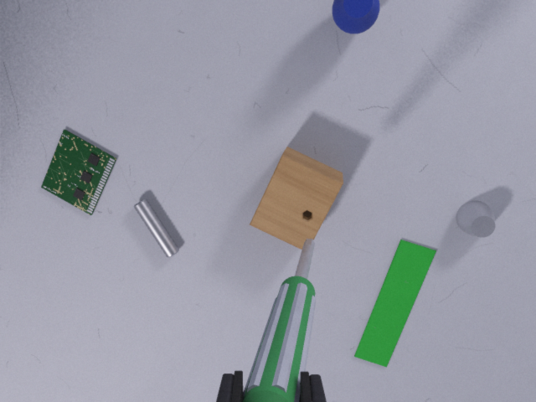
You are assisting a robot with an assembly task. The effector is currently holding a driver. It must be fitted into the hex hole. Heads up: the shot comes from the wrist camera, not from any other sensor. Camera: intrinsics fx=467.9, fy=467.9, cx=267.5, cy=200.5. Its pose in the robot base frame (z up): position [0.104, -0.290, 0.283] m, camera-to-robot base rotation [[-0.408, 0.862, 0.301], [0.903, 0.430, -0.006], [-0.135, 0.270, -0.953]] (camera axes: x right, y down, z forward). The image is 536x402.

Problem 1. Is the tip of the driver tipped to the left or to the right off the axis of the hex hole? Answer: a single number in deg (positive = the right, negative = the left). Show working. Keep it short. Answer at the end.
Tip at (309, 242)
50 mm back along its center line: (299, 283)
If it were straight, that would be at (303, 285)
The difference has a component of 4.3 px to the left
At about 2.44 px/mm, that's 4.3 / 2.44 = 1.8 mm
Its back end leans asin(1.8 / 50) = 2° that way, so its tip points to the right
So: 2
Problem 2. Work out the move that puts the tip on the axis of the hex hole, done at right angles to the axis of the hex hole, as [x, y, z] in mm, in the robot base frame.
[-0.6, -4.0, 0.0]
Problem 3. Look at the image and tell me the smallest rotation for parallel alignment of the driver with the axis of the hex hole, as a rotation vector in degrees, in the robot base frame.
[-2, 0, 0]
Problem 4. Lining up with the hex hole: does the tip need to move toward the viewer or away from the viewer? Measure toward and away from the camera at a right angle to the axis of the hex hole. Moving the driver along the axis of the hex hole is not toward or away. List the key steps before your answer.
Tip at (309, 242), hex hole at (307, 215)
Gap along the axis ≈ 39.0 mm
Pushed straight in, it lands at (312, 219)
Its miss has a component of 2.8 px away from the viewer
Scale that way ≈ 1.6 px/mm
Offset = 2.8 / 1.6 = 1.7 mm
So: Toward
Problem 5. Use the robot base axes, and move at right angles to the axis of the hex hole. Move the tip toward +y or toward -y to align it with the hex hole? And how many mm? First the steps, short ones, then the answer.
Move to the right ≈ -3.7 mm, along [-0.29, 0.96, 0.00]
Move away from the viewer ≈ -1.8 mm, along [0.96, 0.29, 0.00]
y: -3.7 × 0.96 + -1.8 × 0.29 = -4.1 mm
So: -y, 4.1 mm
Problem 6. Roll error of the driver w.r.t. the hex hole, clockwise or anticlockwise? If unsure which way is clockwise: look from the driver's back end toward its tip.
Anticlockwise
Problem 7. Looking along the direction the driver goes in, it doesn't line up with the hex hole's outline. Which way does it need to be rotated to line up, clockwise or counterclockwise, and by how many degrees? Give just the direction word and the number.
clockwise 24
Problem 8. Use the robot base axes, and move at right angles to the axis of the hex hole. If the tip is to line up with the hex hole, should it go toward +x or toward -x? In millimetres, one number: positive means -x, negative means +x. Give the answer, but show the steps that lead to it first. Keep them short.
Move to the right ≈ -3.7 mm, along [-0.29, 0.96, 0.00]
Move away from the viewer ≈ -1.8 mm, along [0.96, 0.29, 0.00]
x: -3.7 × -0.29 + -1.8 × 0.96 = -0.7 mm
So: 0.7
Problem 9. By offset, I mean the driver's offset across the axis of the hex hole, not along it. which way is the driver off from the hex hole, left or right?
right
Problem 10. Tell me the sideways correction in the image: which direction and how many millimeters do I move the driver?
Left, 3.7 mm
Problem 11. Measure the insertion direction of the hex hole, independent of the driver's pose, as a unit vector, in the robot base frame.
[0.00, 0.00, -1.00]
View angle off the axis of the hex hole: 18°
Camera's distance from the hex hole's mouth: 27.9 cm
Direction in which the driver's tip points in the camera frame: [0.17, -0.25, 0.95]
